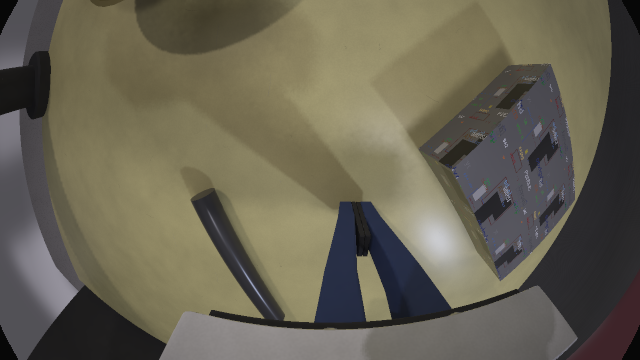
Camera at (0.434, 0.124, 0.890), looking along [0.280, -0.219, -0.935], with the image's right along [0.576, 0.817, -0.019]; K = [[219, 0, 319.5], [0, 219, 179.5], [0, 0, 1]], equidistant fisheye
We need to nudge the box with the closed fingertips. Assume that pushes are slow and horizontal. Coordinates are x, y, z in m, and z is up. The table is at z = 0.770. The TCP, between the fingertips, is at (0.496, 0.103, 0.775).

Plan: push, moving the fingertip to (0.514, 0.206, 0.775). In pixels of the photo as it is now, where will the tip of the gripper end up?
(494, 145)

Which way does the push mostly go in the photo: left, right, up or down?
right

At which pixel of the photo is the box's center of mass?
(517, 178)

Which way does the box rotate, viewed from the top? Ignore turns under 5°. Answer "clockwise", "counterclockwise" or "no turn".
clockwise

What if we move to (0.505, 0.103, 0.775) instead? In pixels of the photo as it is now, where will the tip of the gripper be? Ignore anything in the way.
(362, 221)
